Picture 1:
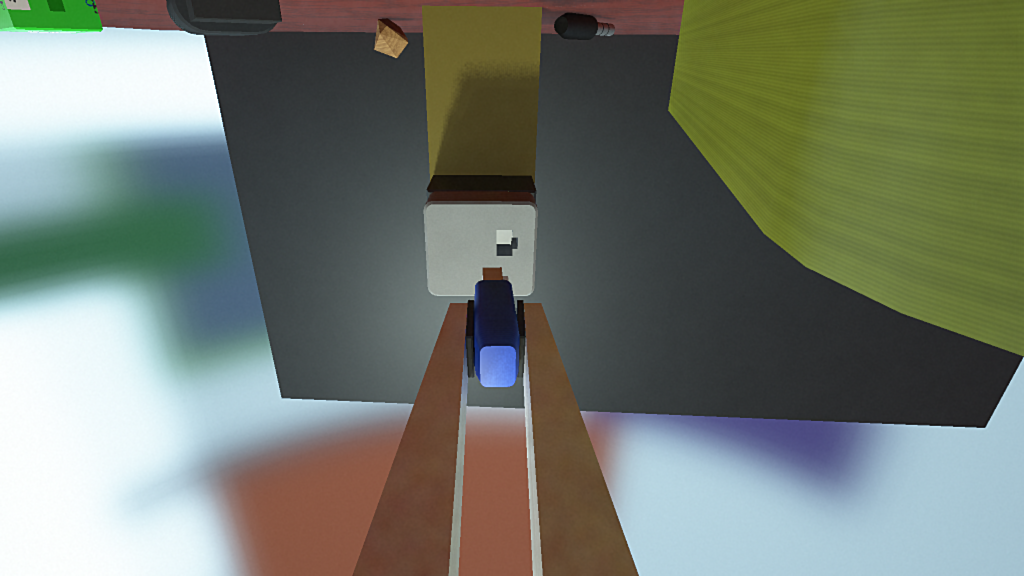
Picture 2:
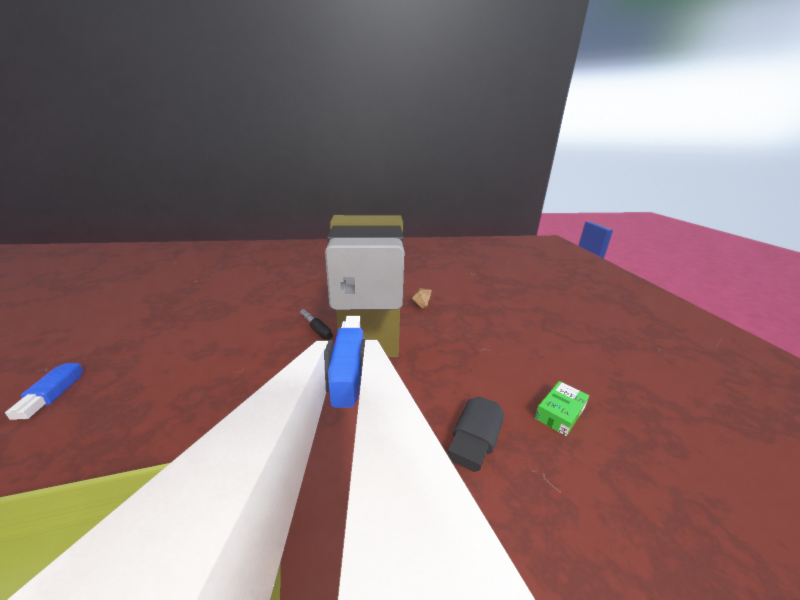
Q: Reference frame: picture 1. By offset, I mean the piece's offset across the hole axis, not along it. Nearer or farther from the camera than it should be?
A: nearer
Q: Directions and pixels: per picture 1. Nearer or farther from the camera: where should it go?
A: farther
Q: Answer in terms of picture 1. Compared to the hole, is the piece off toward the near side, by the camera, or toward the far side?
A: Toward the near side, 2.3 mm.
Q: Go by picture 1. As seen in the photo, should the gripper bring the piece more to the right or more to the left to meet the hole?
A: It should bring it more to the right.
